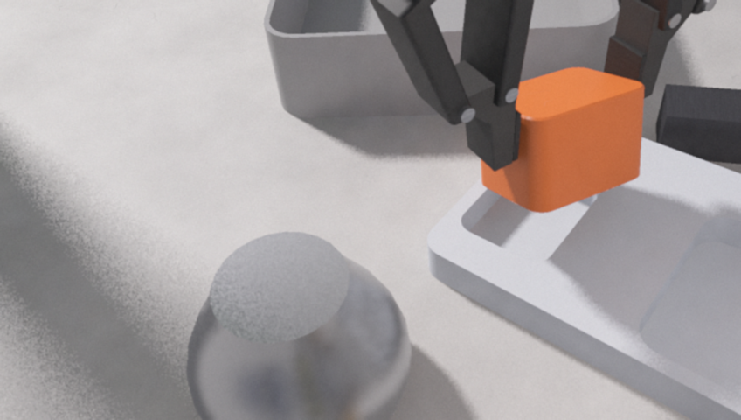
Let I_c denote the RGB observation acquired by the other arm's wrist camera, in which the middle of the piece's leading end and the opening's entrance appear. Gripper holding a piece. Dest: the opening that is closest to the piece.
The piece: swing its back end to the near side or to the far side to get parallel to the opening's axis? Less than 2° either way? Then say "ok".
near side
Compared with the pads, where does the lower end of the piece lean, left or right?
left
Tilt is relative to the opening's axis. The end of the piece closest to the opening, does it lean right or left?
It leans right.
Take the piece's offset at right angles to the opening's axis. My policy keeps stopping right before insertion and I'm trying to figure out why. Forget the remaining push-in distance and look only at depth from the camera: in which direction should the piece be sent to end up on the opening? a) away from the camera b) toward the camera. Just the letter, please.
a
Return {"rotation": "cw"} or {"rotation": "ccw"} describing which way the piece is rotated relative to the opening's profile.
{"rotation": "cw"}
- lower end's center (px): (559, 179)
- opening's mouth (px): (530, 205)
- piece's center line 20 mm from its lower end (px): (559, 124)
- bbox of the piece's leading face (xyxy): [477, 148, 644, 216]
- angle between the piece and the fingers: 20°
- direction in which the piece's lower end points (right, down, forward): [0.12, 0.89, 0.44]
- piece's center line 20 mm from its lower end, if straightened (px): (565, 135)
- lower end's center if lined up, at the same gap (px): (534, 172)
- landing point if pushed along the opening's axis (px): (555, 212)
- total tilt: 20°
